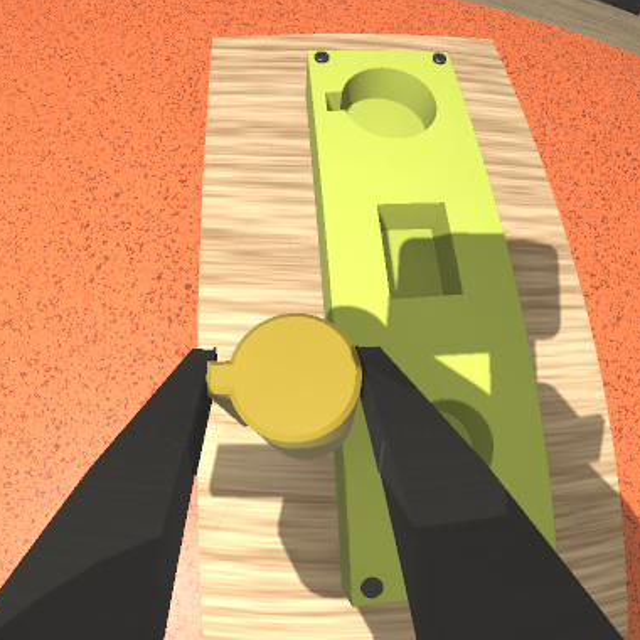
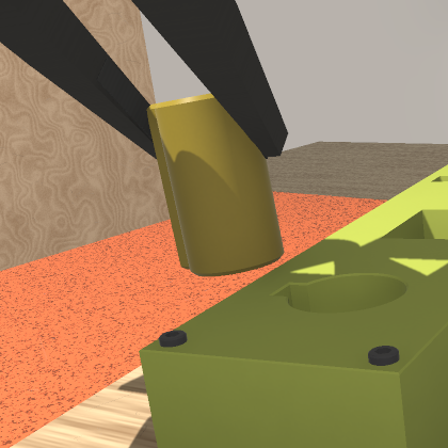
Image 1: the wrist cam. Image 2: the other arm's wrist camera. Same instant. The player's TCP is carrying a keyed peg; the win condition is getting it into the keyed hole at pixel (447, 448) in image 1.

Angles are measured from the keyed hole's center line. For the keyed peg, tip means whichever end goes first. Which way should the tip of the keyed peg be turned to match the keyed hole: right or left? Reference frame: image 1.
Left
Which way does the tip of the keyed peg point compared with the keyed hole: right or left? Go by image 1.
Right
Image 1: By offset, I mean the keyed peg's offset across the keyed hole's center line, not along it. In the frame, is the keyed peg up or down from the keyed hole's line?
It's up from the line in the frame.
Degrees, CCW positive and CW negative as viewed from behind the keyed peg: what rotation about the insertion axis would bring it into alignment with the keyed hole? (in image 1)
2°
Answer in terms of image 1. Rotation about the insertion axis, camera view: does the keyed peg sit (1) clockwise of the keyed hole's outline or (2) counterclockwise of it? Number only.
1
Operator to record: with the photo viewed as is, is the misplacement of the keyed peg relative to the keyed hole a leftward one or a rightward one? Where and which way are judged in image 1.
Leftward
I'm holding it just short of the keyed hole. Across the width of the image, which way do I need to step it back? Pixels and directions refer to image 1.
To the right.
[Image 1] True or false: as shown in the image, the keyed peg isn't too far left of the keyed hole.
False
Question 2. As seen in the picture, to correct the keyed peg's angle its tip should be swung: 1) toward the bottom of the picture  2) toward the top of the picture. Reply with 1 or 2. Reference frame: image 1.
2
